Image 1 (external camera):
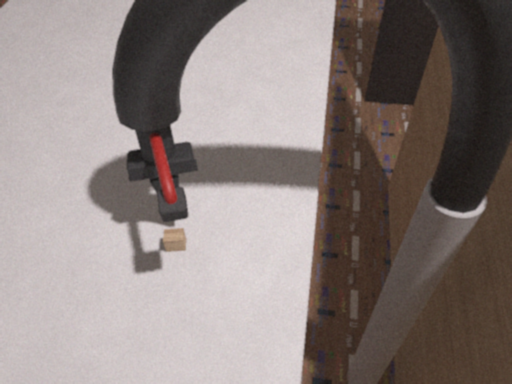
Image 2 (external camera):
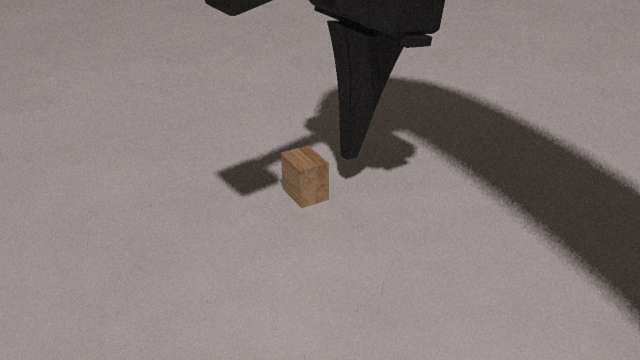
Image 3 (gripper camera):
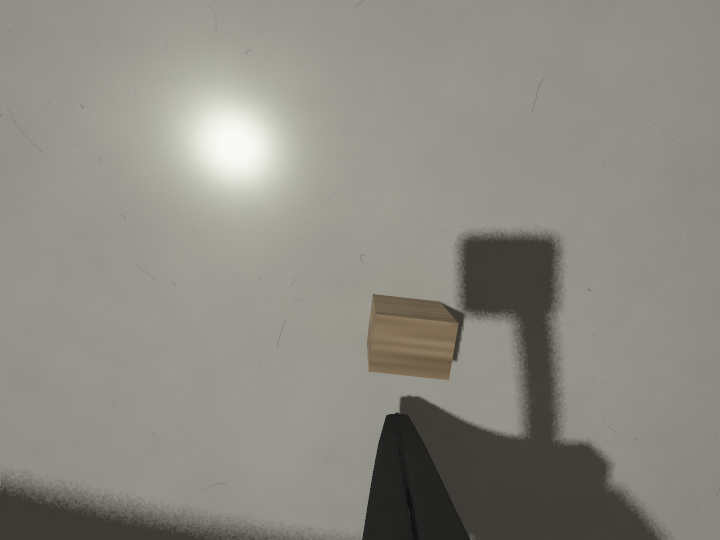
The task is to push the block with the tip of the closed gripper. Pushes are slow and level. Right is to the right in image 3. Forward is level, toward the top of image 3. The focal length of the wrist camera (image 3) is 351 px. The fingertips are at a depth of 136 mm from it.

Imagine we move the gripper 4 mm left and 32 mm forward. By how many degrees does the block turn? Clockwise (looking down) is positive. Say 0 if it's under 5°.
27

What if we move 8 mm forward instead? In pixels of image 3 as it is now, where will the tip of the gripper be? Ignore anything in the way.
[397, 402]

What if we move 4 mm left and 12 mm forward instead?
[387, 392]

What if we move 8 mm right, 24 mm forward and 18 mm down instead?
[413, 344]

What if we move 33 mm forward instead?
[398, 339]
